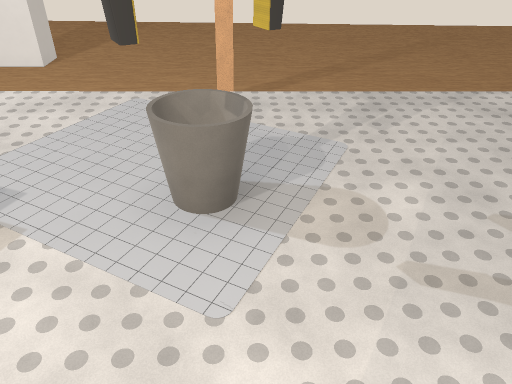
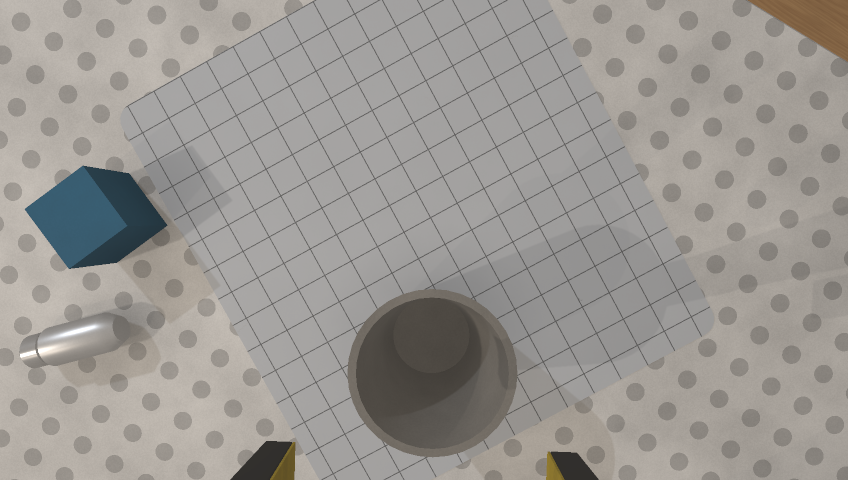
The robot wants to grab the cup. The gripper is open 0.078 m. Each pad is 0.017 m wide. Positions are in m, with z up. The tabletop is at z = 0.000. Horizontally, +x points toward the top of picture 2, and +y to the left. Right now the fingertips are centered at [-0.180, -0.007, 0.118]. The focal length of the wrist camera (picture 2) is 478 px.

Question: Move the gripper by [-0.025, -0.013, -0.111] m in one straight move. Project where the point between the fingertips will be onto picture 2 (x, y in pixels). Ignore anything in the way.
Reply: [448, 411]

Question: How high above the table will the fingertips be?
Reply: 0.007 m

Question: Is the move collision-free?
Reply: Yes.
